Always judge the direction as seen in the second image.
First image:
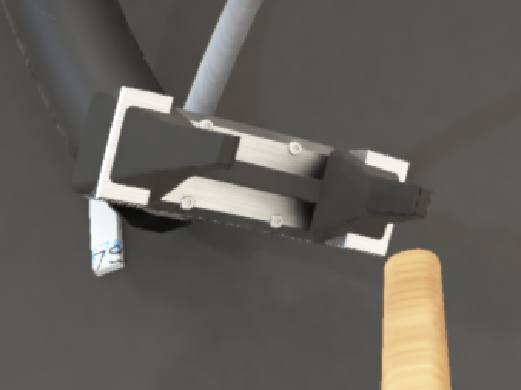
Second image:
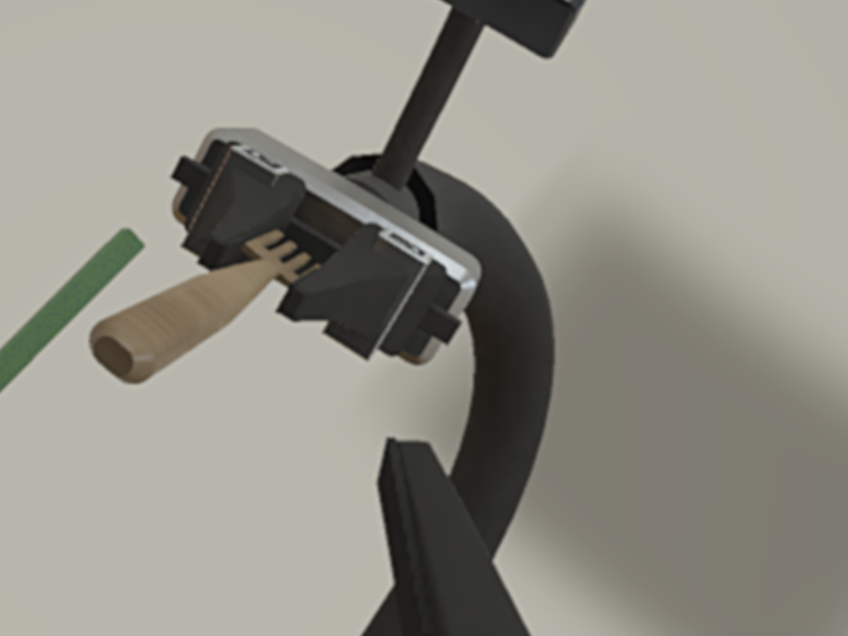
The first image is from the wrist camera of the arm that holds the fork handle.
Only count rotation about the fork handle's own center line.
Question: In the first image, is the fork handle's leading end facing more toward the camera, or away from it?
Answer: Away
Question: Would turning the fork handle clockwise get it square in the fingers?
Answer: No
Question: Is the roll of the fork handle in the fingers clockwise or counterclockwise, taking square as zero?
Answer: Clockwise
